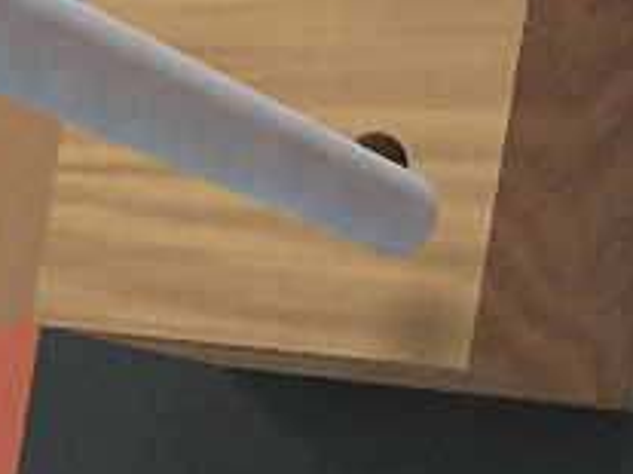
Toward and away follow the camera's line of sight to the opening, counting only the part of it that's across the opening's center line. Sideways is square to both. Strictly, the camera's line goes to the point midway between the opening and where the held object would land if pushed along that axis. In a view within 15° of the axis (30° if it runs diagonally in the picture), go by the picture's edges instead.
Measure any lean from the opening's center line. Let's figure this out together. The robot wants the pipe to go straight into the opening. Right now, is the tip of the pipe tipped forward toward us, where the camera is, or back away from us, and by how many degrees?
Back away from us, 9 degrees.
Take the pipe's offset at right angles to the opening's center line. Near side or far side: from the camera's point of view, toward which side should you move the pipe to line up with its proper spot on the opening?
Far side
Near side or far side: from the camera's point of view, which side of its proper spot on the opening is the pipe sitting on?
Near side
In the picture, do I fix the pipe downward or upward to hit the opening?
Fix it upward in the picture.
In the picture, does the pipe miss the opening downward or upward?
It misses downward in the picture.
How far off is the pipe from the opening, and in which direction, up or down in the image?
2.3 mm down
